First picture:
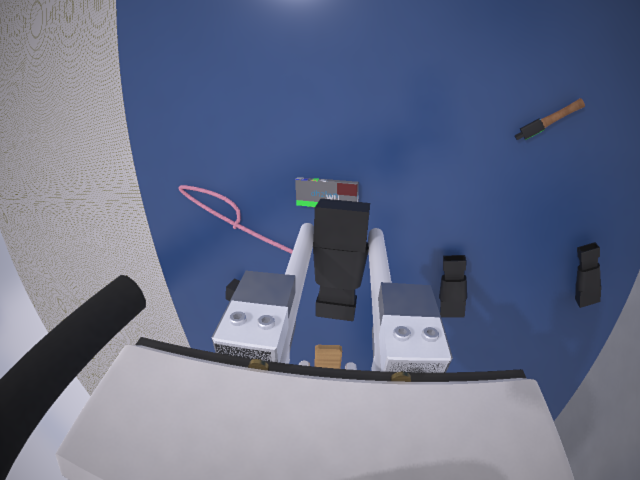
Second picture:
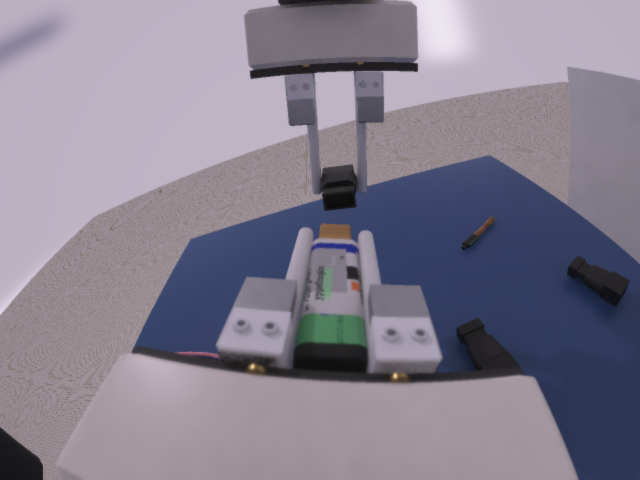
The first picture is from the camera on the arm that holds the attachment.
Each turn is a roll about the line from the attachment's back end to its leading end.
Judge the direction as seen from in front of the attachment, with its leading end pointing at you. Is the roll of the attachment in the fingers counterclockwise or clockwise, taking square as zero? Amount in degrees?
Counterclockwise, 5.3°
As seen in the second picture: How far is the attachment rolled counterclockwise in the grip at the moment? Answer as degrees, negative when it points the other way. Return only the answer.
5.3
